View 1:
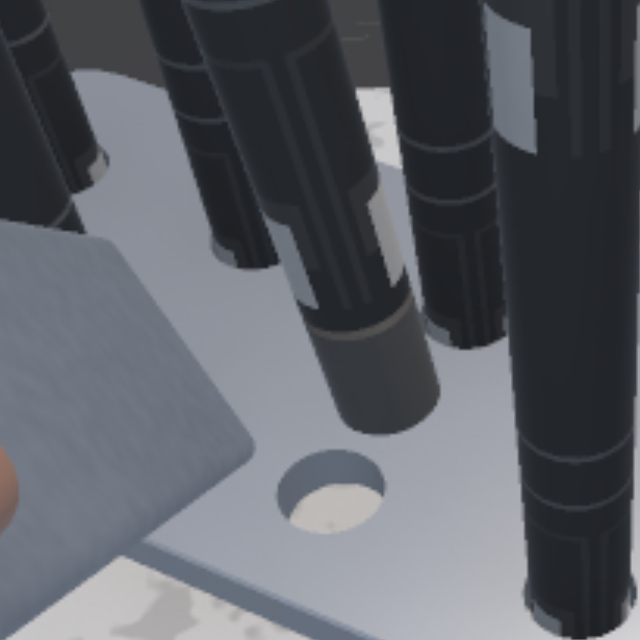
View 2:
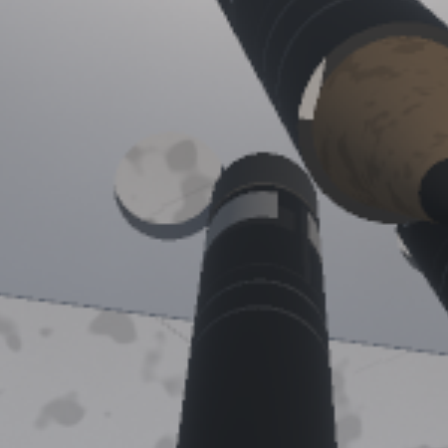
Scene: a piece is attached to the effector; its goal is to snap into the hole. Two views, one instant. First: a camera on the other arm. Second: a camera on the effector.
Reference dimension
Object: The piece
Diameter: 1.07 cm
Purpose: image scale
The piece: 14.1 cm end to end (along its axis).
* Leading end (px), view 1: (391, 404)
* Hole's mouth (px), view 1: (331, 490)
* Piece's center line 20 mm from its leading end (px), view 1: (336, 241)
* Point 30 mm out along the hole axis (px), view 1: (272, 282)
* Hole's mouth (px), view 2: (170, 186)
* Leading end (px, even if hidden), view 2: (264, 202)
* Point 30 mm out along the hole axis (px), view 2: (192, 272)
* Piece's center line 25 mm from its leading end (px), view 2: (262, 274)
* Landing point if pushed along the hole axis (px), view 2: (249, 166)
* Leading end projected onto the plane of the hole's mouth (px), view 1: (408, 493)
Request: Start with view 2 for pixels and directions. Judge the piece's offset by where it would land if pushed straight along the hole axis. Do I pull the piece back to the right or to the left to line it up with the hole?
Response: left
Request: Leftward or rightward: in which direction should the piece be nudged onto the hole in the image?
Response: Leftward
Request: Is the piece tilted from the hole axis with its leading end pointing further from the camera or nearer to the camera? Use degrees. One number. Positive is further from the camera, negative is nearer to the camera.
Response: 3
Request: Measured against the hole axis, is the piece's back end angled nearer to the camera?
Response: Yes
